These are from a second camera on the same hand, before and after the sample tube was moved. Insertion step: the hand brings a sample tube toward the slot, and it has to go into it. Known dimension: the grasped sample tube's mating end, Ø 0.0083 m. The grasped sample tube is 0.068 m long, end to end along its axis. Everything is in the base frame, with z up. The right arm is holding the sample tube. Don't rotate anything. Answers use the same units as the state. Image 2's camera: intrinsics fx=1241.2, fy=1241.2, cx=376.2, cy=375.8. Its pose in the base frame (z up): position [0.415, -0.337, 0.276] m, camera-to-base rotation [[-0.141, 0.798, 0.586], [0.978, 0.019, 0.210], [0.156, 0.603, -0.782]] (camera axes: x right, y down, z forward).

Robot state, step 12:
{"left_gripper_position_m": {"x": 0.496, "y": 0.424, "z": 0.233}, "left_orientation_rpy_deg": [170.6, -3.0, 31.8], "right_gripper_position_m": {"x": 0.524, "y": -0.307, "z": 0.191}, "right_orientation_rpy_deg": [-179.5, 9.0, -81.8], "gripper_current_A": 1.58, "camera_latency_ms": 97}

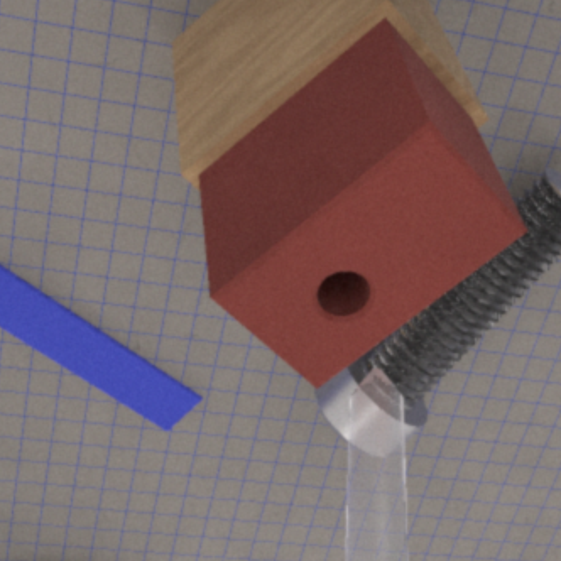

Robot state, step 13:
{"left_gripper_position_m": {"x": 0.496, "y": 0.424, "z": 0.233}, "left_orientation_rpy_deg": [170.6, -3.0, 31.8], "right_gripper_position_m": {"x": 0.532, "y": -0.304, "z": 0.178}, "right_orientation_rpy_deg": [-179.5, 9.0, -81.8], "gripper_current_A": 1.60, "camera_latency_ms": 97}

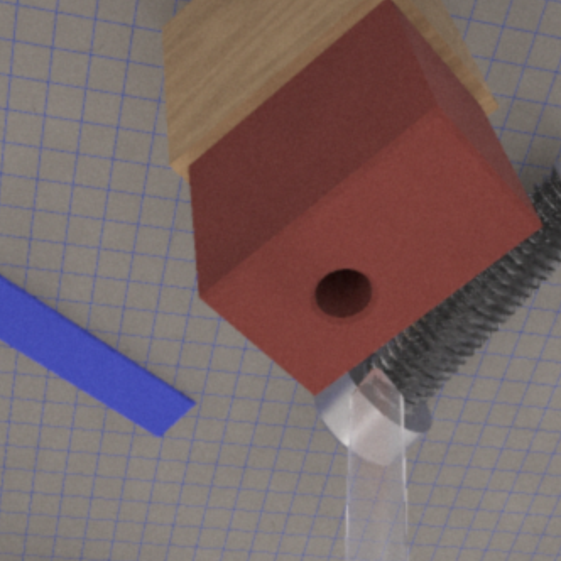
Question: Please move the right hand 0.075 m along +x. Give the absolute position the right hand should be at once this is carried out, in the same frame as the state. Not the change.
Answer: {"x": 0.607, "y": -0.304, "z": 0.178}
